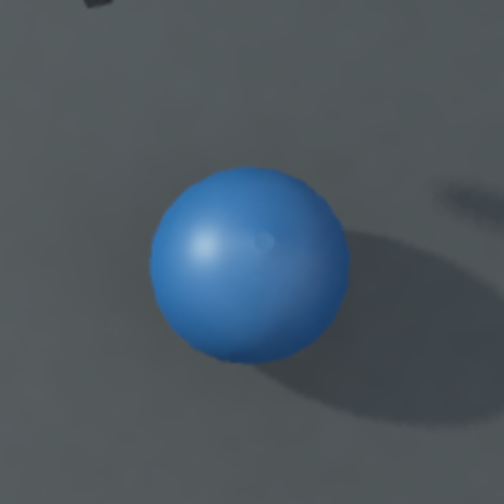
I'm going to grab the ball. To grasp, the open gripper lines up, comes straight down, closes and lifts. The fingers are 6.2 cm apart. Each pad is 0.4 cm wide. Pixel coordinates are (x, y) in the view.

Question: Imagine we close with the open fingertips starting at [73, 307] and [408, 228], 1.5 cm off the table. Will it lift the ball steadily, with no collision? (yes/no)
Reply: yes
